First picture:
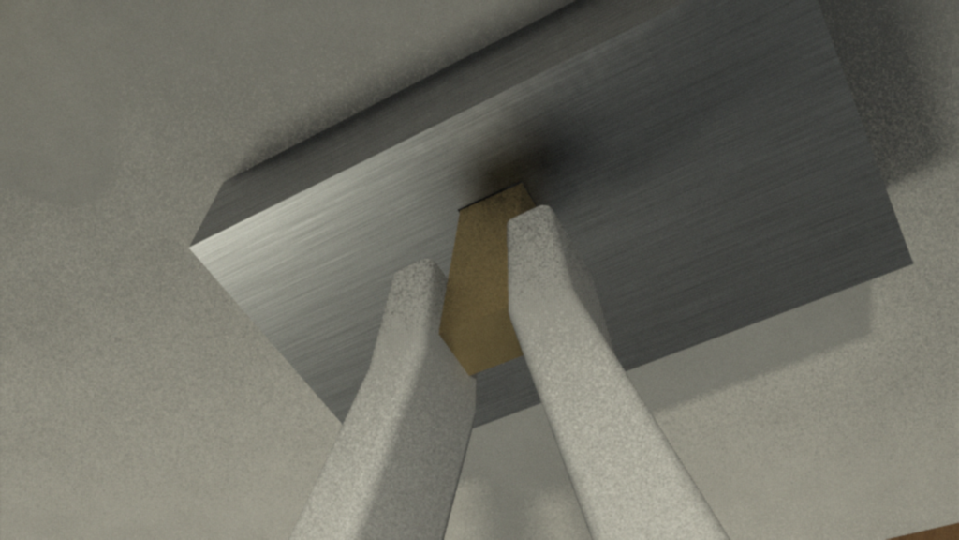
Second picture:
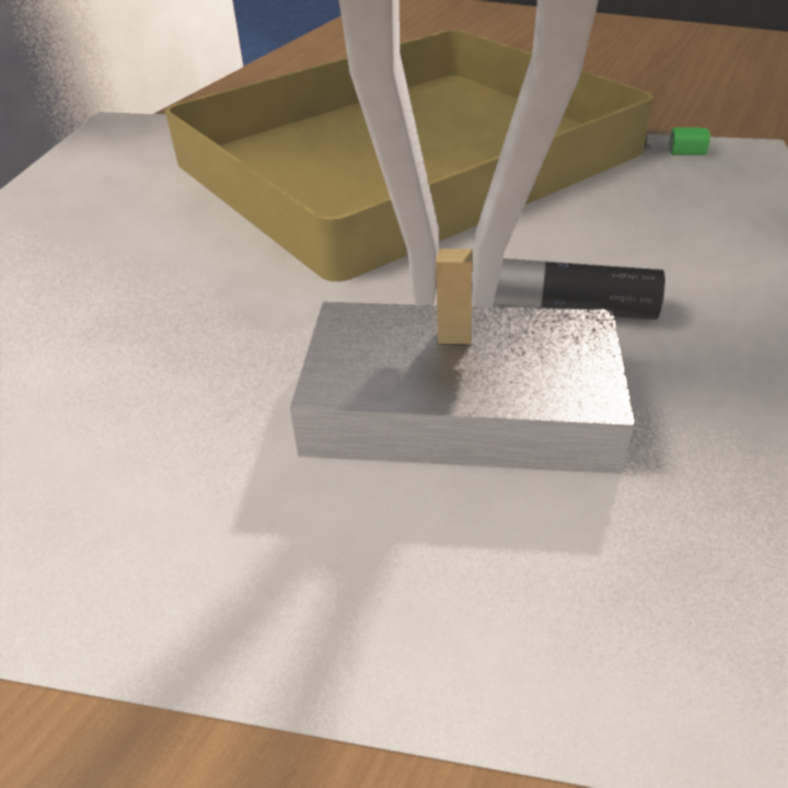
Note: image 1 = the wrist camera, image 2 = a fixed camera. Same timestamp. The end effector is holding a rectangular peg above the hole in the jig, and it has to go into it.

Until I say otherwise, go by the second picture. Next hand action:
It's lined up and straight, so push it straight in.
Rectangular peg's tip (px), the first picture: [502, 216]
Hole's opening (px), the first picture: [502, 215]
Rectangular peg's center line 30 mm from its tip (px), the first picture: [491, 325]
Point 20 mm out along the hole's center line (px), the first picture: [498, 284]
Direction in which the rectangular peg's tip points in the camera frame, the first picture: [0.07, -0.57, 0.82]
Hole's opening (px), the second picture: [454, 337]
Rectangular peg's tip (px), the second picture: [454, 336]
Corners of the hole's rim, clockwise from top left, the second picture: [438, 329], [471, 330], [471, 345], [436, 344]
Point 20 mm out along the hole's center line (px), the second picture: [455, 291]
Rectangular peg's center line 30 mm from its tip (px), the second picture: [454, 264]
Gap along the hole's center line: 0 mm
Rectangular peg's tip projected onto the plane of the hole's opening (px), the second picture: [454, 337]
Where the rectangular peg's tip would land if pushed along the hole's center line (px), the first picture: [503, 215]
